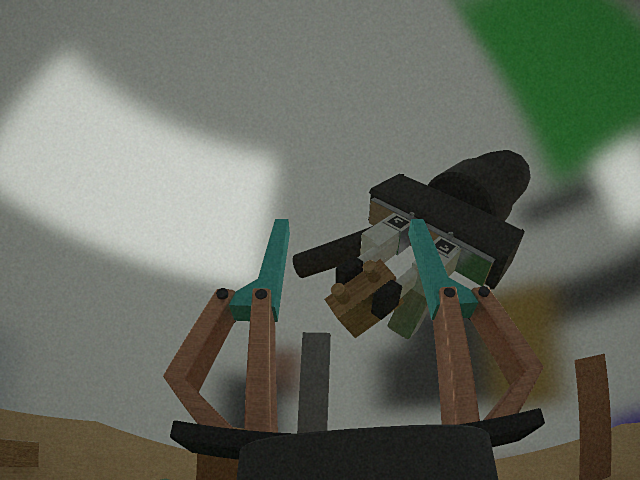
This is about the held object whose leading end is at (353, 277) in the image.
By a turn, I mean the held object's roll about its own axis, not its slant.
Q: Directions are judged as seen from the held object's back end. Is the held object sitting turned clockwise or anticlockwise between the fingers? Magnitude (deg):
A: Anticlockwise, 16.2°
